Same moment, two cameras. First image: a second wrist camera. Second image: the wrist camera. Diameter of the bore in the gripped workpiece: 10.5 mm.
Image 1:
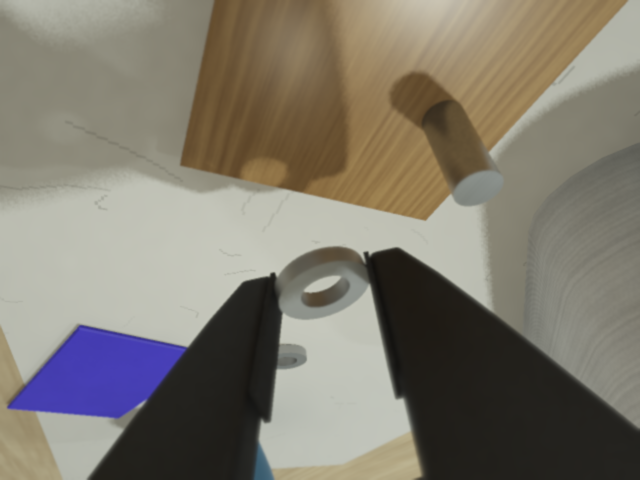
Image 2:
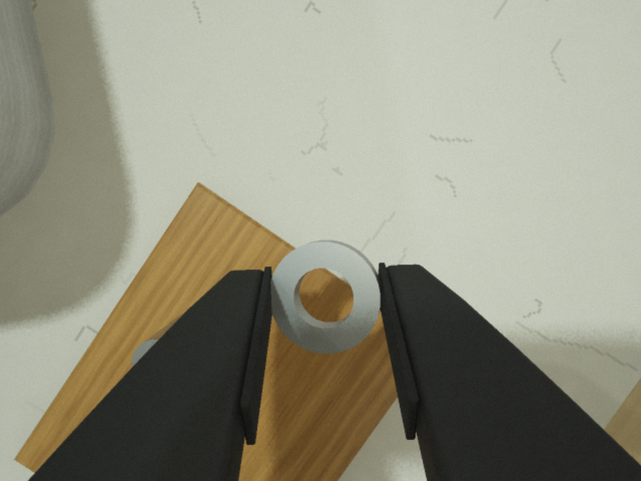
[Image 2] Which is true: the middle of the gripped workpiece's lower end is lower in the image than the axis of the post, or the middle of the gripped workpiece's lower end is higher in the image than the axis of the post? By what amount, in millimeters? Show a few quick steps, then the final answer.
Leading end at (327, 293), post at (155, 363)
Gap along the axis ≈ 2.9 mm
Pushed straight on, it lands at (327, 290)
Its miss has a component of 72.3 px up in the image
Scale that way ≈ 5.29 px/mm
Offset = 72.3 / 5.29 = 13.7 mm
So: 13.7 mm higher
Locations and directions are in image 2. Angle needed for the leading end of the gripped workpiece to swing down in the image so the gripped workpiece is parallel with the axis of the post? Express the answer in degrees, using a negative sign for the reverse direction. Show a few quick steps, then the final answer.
Leading end at (327, 293)
10 mm back along its center line: (316, 306)
If it were straight, that would be at (328, 305)
The difference has a component of 1.1 px down in the image
At about 6.24 px/mm, that's 1.1 / 6.24 = 0.2 mm
Its tail end leans asin(0.2 / 10) = 1° that way, so its leading end points up in the image
So: +1
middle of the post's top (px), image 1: (478, 189)
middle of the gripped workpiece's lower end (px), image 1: (319, 276)
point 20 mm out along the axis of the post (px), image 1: (525, 283)
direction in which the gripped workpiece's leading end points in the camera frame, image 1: [-0.30, -0.72, 0.63]
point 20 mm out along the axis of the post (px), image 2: (107, 408)
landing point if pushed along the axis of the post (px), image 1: (318, 265)
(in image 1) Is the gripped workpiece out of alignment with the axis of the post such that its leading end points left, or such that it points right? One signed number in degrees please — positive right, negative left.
-11
